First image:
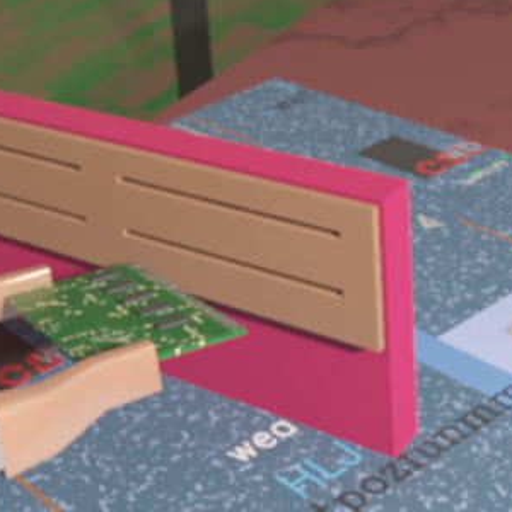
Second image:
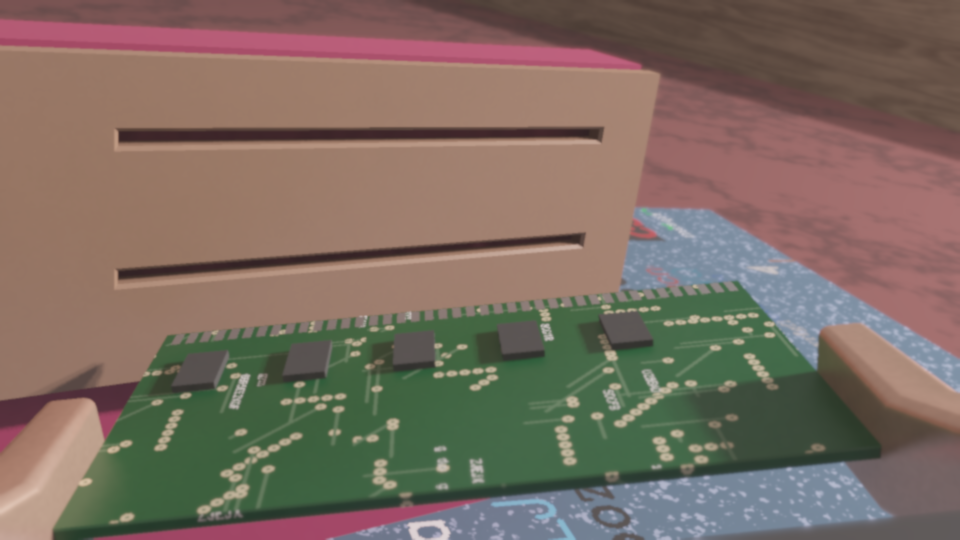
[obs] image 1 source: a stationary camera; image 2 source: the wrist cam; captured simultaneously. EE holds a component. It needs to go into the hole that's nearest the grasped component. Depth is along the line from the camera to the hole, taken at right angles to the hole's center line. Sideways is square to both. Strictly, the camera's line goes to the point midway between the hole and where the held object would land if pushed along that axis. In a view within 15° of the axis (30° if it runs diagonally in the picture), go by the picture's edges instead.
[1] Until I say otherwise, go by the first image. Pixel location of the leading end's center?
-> [185, 293]

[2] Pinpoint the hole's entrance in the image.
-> [226, 261]

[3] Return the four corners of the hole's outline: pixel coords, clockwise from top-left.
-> [127, 230], [337, 290], [337, 296], [128, 235]

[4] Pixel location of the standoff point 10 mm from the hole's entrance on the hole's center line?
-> [209, 274]

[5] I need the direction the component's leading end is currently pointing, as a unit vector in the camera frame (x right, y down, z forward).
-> [0.94, -0.20, 0.29]

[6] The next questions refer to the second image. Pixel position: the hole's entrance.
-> [383, 256]

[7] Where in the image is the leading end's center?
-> [455, 312]

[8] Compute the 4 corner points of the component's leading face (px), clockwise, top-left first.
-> [181, 333], [724, 281], [724, 291], [183, 343]

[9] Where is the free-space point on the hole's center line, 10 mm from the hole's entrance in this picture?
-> [411, 278]

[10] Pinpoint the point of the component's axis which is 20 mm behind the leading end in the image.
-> [461, 372]

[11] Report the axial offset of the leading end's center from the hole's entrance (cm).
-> 2.3

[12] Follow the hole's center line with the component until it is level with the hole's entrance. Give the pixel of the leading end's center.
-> [383, 256]

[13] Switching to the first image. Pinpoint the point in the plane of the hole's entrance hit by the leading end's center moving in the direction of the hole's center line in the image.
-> [226, 261]

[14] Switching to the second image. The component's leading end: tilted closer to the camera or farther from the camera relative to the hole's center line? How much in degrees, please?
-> 24.1° farther

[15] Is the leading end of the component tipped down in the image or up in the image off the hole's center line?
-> Up

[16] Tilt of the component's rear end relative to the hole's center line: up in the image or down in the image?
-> Down

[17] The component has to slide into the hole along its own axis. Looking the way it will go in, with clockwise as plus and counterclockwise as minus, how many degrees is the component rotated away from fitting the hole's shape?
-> -11.7°
